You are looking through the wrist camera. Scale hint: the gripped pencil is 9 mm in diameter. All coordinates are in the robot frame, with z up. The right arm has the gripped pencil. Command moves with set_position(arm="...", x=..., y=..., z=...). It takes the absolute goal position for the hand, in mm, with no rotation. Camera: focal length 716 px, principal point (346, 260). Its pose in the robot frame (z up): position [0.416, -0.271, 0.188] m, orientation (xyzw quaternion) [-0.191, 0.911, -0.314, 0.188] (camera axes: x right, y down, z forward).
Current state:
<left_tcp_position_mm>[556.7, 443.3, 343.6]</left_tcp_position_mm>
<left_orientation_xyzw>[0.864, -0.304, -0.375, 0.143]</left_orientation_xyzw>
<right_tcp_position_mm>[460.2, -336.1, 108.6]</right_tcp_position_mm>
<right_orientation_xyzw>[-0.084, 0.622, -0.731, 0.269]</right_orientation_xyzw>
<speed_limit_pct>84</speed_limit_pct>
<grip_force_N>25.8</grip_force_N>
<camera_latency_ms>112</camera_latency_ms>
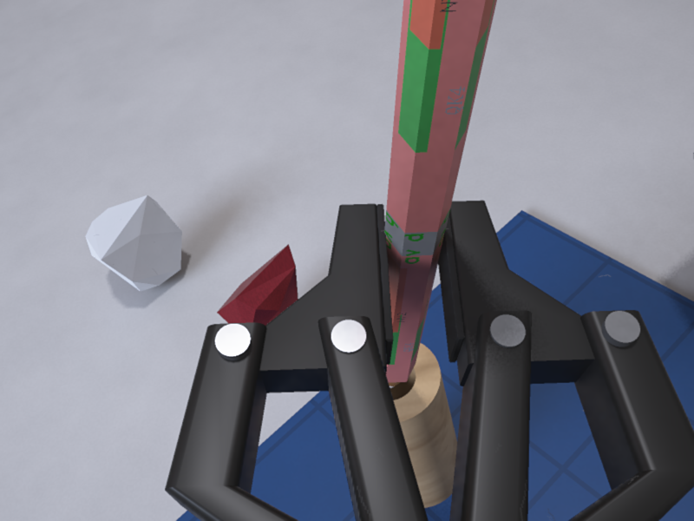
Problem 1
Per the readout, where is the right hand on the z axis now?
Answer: 108.6

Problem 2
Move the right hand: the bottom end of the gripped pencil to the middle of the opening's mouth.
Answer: set_position(arm="right", x=461.4, y=-338.0, z=108.3)
